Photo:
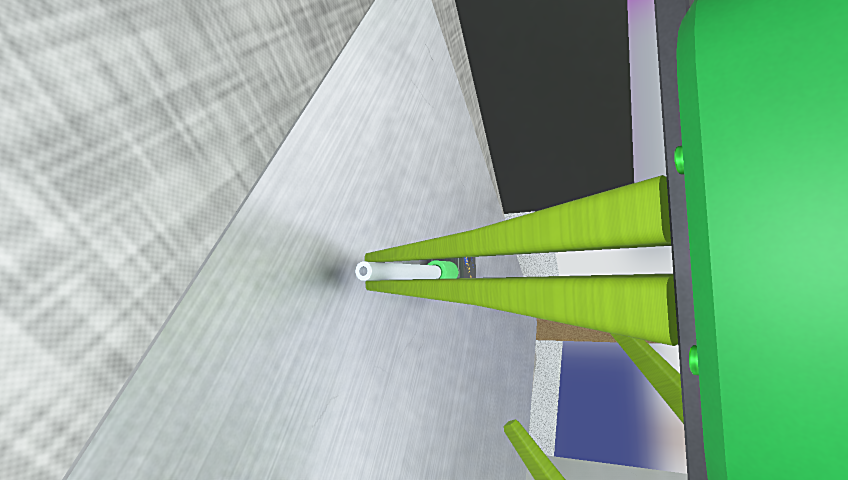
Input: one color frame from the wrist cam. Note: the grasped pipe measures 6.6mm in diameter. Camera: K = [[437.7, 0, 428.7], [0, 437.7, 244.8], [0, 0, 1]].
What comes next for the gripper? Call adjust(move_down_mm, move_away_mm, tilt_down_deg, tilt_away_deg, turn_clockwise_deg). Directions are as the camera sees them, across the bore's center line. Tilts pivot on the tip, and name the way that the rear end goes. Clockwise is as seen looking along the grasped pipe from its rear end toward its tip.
adjust(-0.1, 0.0, 0, 0, 0)
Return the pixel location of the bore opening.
[435, 272]
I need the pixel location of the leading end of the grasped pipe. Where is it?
[434, 272]
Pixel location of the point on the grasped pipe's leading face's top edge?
[434, 265]
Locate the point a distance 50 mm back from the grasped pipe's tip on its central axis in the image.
[381, 271]
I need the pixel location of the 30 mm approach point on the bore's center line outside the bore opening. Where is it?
[406, 272]
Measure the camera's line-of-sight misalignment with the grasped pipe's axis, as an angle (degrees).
23 deg
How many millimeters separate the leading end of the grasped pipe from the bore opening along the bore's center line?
0.4 mm
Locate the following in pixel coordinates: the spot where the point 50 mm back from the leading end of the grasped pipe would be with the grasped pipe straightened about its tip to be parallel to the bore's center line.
[381, 272]
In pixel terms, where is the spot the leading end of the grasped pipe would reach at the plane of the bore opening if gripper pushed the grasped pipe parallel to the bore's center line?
[435, 272]
